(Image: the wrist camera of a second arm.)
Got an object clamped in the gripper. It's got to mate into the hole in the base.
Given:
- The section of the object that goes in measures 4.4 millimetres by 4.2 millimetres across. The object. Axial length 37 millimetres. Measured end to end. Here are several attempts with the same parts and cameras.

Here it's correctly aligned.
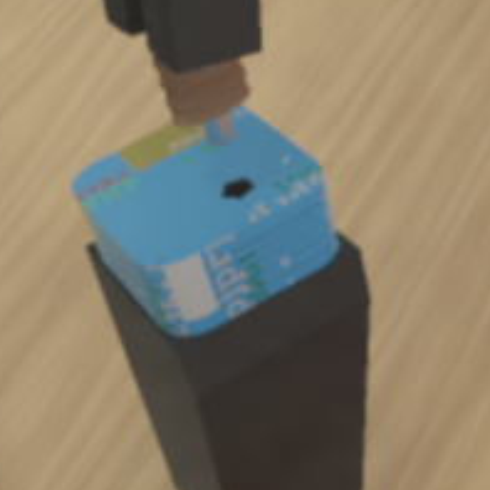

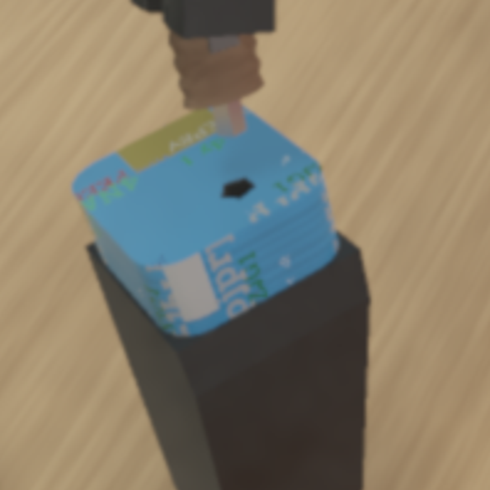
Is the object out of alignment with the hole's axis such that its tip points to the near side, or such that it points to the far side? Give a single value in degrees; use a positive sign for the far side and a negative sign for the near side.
-8
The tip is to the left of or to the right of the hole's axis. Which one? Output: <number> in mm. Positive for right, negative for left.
2
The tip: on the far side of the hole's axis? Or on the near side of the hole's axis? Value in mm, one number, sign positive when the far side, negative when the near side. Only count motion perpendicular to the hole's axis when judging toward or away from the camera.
0

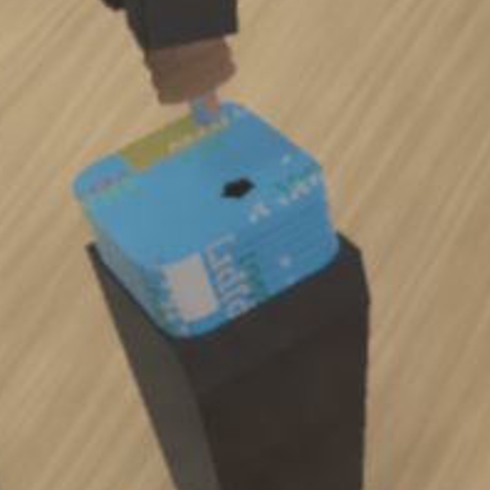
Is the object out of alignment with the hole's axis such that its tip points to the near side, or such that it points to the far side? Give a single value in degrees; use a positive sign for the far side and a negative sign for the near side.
-2
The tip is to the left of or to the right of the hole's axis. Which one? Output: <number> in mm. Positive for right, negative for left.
-1
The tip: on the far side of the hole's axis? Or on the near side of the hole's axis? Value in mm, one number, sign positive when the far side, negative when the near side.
3

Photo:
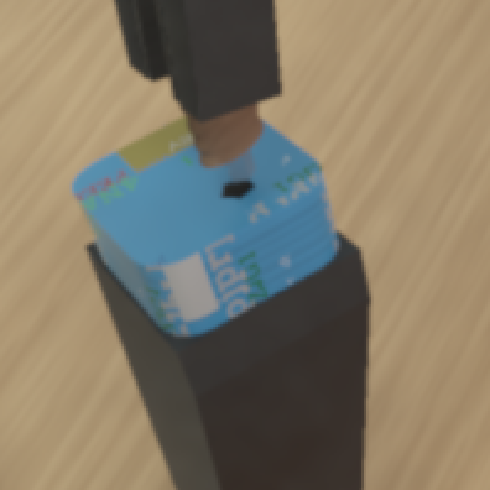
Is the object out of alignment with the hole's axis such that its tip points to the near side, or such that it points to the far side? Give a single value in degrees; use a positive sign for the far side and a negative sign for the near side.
1
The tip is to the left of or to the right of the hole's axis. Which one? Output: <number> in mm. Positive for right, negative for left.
1
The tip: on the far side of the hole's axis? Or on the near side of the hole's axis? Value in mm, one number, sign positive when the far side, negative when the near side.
0

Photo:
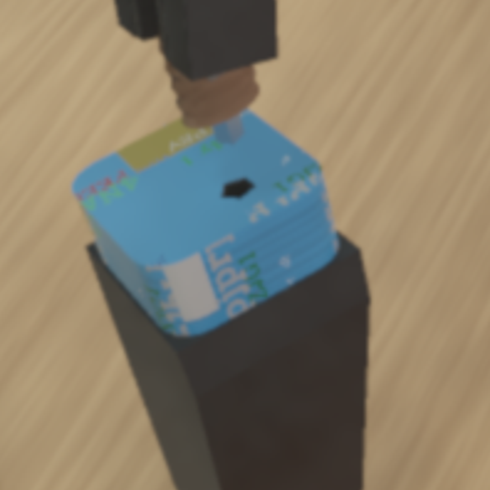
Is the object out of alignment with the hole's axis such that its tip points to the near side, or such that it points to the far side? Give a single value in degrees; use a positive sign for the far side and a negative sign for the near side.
8
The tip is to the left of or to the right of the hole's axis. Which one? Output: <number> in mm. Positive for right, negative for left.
1
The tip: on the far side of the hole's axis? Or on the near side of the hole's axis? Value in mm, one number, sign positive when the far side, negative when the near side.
1

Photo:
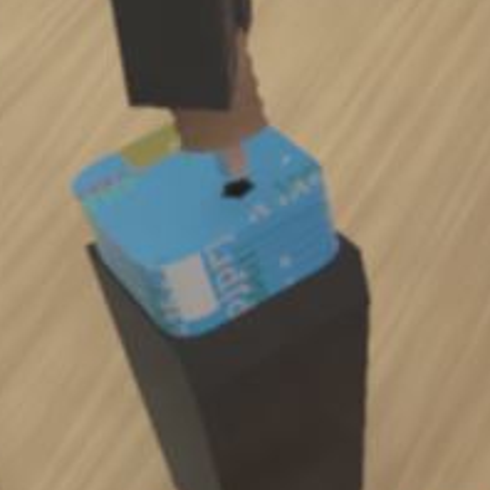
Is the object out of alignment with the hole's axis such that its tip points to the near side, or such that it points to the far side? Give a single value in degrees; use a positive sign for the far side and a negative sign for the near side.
-3
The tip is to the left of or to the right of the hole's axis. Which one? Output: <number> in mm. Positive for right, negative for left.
0
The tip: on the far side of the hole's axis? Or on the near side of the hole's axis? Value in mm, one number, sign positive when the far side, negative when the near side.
-10
